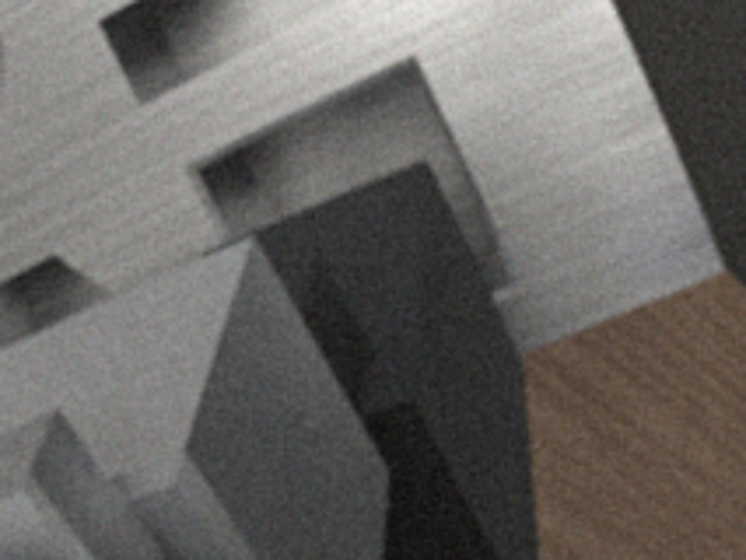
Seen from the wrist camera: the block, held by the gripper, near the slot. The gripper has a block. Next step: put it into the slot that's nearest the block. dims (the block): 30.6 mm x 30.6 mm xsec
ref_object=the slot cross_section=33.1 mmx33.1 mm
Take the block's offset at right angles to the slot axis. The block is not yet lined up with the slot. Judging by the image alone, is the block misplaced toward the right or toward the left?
Toward the right
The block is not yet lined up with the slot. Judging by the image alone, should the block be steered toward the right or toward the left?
Toward the left
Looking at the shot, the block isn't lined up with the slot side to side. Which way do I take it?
Left
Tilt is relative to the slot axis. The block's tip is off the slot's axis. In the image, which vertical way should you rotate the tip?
Down
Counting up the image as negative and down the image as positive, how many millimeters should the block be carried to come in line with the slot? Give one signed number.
-7.6 mm
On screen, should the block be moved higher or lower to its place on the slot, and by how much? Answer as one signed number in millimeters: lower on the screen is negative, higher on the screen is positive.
+7.6 mm
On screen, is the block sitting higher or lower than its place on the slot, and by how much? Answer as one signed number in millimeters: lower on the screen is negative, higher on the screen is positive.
-7.6 mm
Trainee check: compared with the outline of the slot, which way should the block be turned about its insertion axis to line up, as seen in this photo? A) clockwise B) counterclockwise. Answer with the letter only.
B
